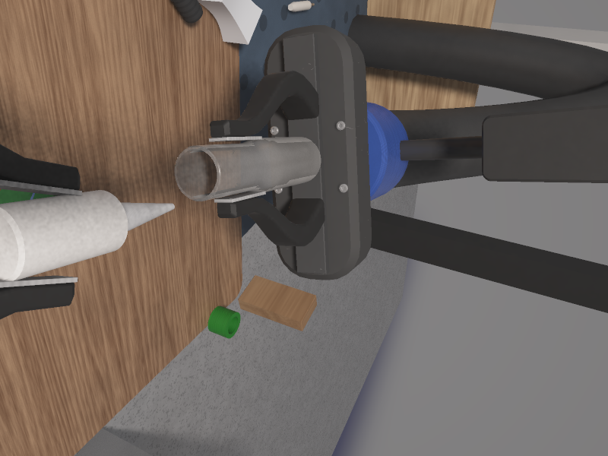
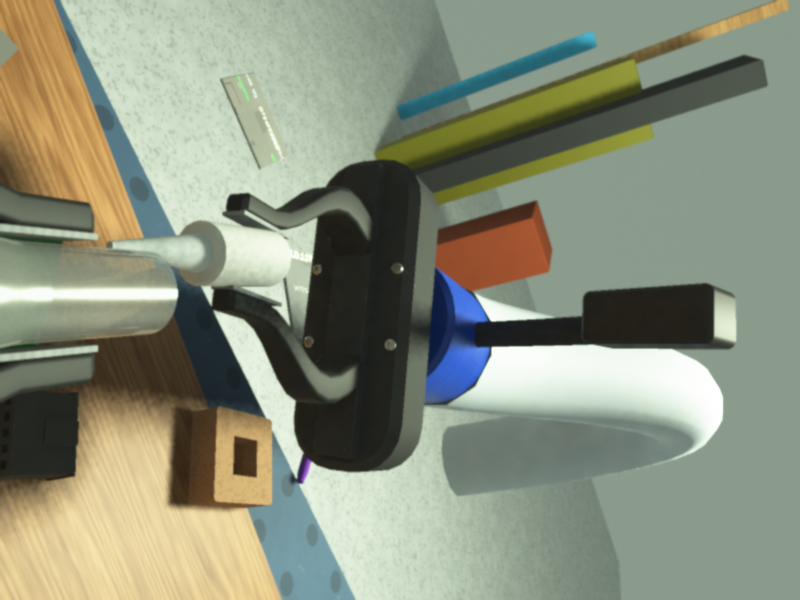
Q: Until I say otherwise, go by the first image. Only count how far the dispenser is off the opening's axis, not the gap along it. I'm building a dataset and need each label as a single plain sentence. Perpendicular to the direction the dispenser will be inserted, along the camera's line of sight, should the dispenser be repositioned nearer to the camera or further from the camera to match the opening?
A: It should be repositioned nearer to the camera.
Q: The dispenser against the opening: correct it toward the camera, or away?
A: toward the camera
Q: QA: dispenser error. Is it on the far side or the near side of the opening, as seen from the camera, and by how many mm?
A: Far side, 13.8 mm
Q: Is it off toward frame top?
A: No
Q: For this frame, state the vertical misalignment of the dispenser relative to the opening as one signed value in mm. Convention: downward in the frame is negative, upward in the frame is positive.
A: -10.3 mm
